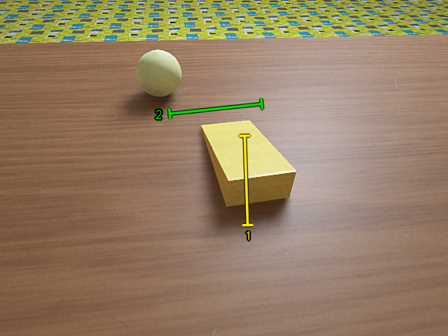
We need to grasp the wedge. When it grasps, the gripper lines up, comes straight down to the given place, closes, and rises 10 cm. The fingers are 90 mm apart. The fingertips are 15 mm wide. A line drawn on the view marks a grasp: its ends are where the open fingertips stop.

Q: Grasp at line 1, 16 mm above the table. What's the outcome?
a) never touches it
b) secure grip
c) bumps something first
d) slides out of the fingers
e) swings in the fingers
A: d
